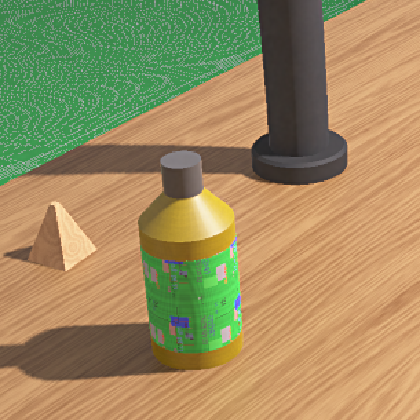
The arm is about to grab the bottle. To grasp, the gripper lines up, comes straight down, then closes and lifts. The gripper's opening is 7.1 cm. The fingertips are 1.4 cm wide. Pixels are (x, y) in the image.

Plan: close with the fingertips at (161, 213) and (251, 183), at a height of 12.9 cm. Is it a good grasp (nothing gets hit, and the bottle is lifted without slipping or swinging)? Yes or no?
No
